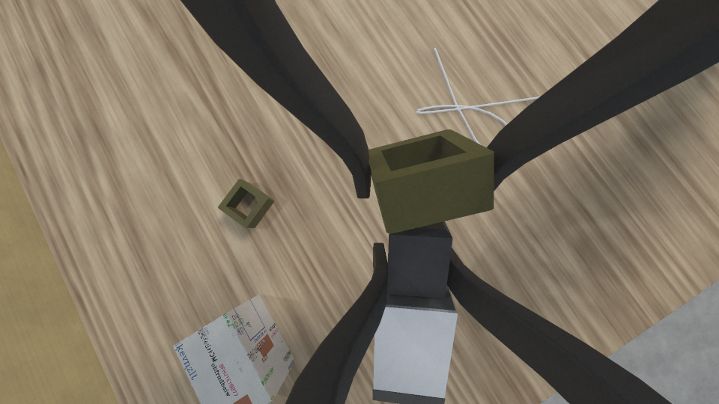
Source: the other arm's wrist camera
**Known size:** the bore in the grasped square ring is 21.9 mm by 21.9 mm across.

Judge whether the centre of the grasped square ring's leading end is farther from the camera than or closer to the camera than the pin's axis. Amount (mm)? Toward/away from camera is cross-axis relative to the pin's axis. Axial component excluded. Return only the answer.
Closer, 1.2 mm
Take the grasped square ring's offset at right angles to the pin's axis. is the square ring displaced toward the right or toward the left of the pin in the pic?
toward the right
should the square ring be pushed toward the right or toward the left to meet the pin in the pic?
toward the left
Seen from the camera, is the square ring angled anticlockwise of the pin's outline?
Yes
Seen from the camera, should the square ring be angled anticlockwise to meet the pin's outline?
No
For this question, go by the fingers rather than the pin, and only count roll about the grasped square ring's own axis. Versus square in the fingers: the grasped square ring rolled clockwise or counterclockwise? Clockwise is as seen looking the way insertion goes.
Counterclockwise
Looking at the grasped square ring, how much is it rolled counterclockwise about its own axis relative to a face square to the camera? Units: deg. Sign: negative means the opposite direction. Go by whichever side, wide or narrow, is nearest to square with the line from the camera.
12.6
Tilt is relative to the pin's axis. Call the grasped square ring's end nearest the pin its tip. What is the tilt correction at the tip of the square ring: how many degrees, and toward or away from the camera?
12.1° toward the camera
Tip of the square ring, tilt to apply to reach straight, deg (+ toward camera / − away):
12.1°
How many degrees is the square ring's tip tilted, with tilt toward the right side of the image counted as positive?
11.0°
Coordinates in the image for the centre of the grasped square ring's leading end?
(424, 198)
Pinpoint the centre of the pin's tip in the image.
(418, 218)
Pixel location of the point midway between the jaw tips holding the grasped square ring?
(418, 189)
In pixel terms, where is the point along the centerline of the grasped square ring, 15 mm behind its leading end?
(419, 158)
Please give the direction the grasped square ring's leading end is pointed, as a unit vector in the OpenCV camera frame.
[0.24, 0.86, 0.45]
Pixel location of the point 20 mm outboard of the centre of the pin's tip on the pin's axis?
(422, 165)
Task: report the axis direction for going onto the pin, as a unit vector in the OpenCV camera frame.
[0.00, 0.95, 0.32]
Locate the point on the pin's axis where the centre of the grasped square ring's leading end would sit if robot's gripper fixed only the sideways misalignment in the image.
(419, 197)
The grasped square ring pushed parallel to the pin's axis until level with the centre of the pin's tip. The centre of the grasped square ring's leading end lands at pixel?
(423, 220)
